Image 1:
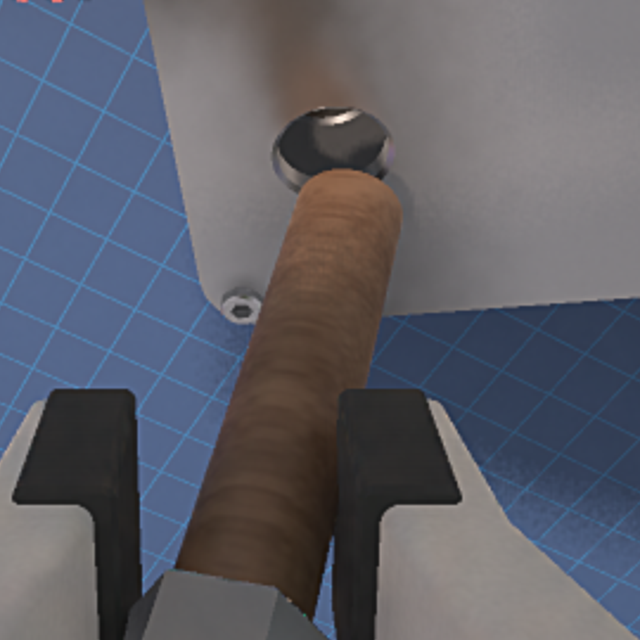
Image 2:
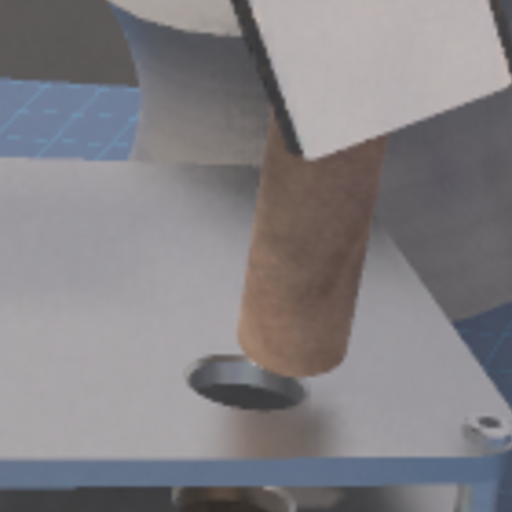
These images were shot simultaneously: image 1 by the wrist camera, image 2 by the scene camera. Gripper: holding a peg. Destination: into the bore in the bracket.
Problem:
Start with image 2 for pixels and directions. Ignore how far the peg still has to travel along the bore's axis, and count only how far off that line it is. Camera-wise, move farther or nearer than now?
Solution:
Nearer

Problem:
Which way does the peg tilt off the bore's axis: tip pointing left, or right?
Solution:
left

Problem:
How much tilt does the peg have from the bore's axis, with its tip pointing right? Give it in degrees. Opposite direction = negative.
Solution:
-2.1

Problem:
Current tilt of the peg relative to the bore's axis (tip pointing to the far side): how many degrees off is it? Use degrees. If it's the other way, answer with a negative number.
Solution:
+14.6

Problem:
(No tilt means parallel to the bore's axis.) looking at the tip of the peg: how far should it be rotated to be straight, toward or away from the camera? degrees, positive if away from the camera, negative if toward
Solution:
-14.6°
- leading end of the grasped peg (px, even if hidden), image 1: x=350, y=207
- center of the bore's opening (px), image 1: x=333, y=155
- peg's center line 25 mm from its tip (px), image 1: x=310, y=352
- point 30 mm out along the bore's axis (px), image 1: x=350, y=335
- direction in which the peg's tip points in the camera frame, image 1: [0.25, -0.67, 0.70]
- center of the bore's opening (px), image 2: x=247, y=381
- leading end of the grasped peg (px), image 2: x=291, y=345
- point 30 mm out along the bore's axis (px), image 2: x=275, y=143
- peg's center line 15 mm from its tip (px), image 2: x=308, y=245
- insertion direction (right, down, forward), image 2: [-0.16, 0.81, 0.57]
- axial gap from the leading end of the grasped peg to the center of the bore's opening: 4.1 mm
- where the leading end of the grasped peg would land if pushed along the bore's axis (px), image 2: x=287, y=375
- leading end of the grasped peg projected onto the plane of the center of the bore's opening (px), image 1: x=348, y=186
